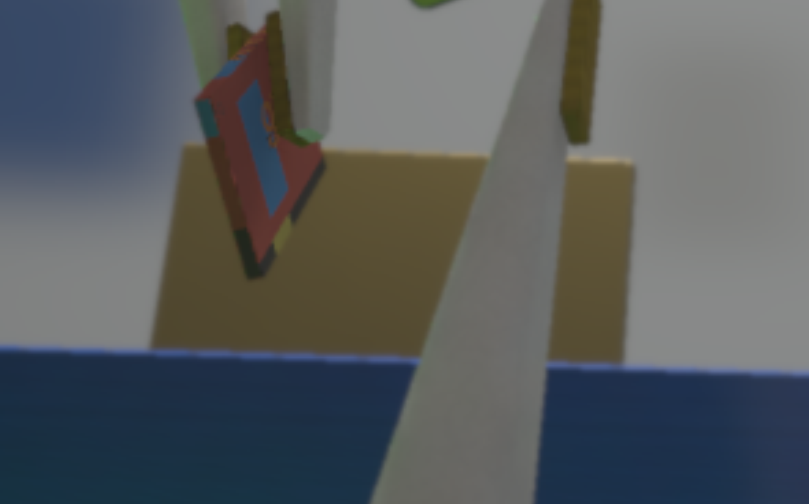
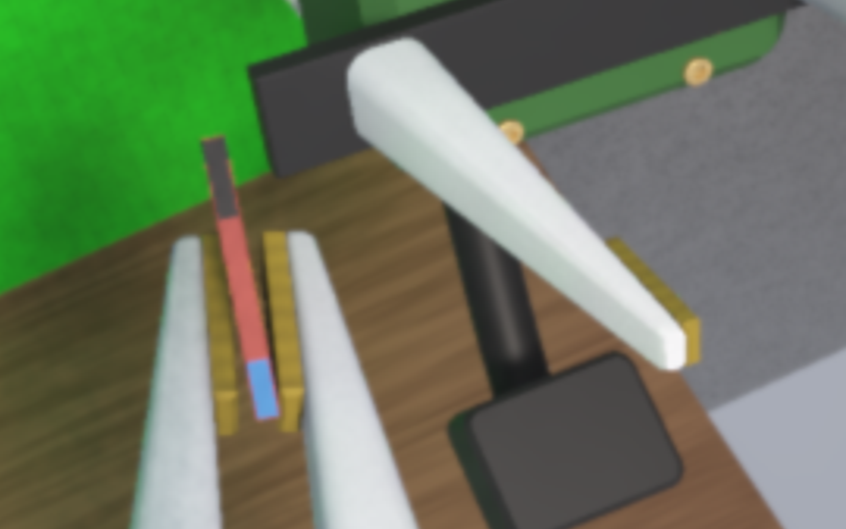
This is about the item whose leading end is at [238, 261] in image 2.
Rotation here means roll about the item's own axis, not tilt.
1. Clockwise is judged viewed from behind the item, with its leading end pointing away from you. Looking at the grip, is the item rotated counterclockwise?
yes
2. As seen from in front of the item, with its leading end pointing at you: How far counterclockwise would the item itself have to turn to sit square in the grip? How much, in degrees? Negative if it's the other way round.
8
